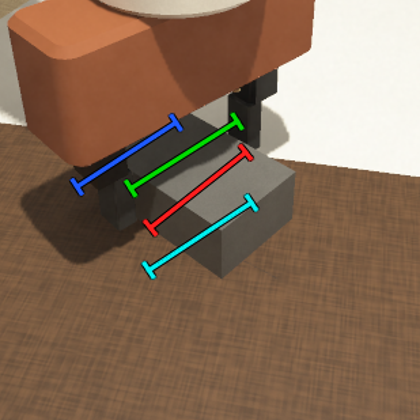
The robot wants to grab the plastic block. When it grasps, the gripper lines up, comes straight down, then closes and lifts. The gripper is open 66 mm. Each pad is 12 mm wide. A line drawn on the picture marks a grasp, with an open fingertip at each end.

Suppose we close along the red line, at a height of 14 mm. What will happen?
It's held firmly, and lifts cleanly.
